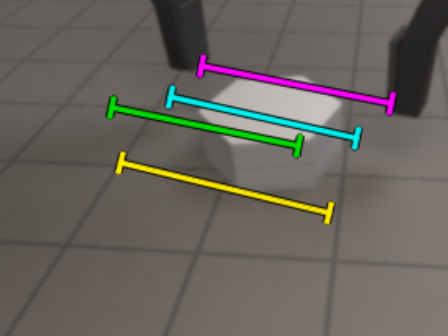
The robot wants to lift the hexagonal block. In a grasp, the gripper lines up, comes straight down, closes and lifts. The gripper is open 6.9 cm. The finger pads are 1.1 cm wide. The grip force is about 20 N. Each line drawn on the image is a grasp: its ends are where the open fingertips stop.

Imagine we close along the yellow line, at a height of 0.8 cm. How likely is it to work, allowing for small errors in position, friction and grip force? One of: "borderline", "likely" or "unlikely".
unlikely
